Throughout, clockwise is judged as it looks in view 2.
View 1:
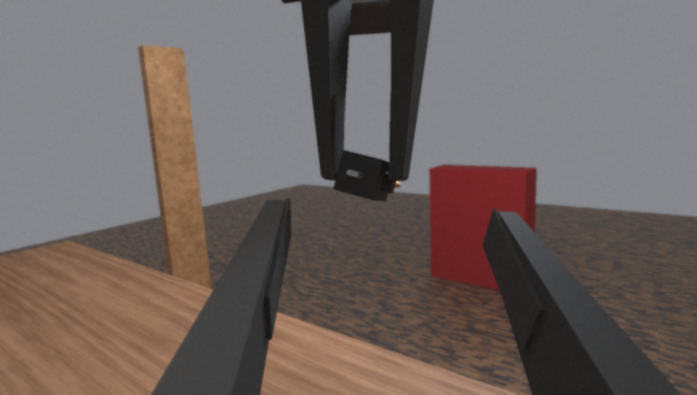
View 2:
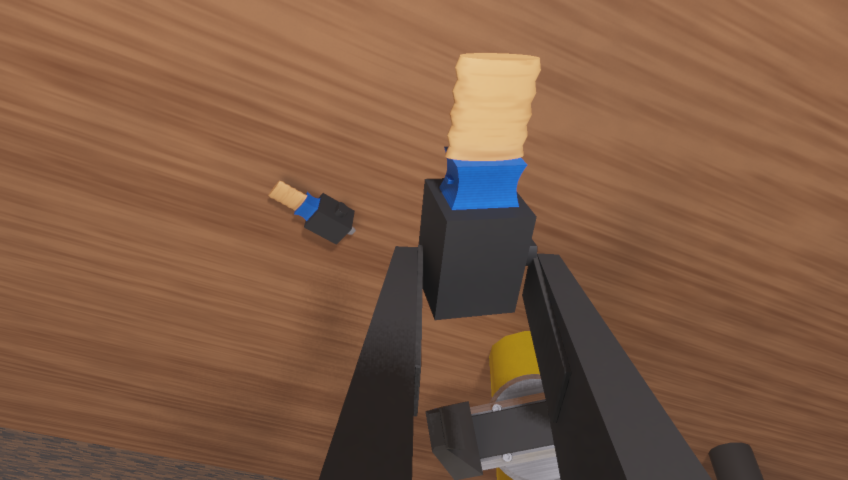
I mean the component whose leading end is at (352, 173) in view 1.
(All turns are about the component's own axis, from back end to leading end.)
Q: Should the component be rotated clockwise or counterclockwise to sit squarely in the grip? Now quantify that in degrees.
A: Clockwise, 14°
